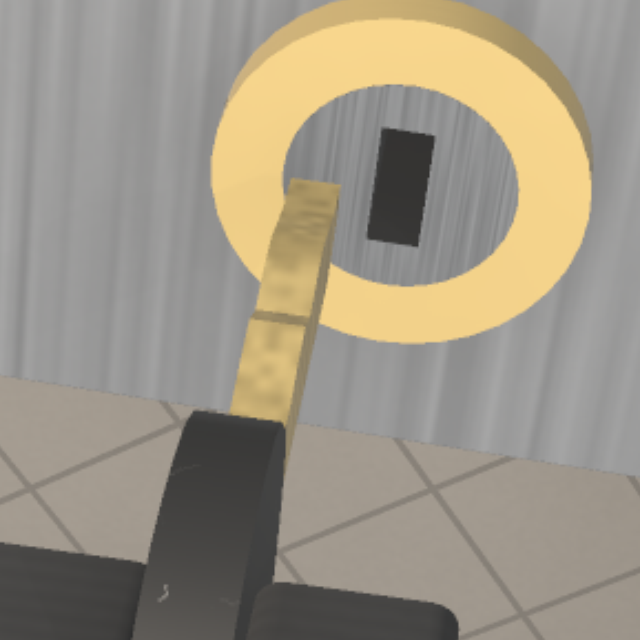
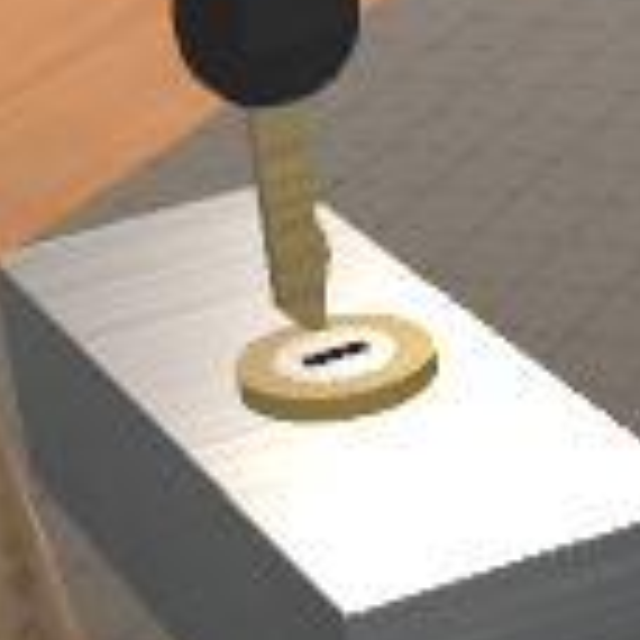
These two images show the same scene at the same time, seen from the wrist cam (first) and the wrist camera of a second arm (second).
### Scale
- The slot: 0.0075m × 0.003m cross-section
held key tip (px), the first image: (314, 197)
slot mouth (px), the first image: (400, 187)
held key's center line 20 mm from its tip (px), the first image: (258, 426)
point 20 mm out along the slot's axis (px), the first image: (359, 411)
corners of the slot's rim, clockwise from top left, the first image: (381, 126), (435, 135), (418, 247), (365, 238)
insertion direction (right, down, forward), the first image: [0.08, -0.48, 0.87]
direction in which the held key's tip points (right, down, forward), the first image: [0.08, -0.48, 0.87]
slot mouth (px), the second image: (335, 354)
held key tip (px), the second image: (313, 325)
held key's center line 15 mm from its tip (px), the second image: (294, 195)
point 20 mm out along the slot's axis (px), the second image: (309, 178)
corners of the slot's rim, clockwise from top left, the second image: (297, 359), (361, 340), (373, 349), (308, 368)
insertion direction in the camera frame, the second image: [0.11, 0.89, 0.44]
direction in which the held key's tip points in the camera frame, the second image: [0.11, 0.89, 0.44]
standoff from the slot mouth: 2 mm
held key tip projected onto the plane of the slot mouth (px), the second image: (315, 341)
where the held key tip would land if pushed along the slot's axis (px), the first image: (318, 180)

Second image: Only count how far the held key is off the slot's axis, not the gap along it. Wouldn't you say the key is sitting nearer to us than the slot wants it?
No

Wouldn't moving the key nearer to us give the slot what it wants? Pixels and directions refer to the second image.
Yes
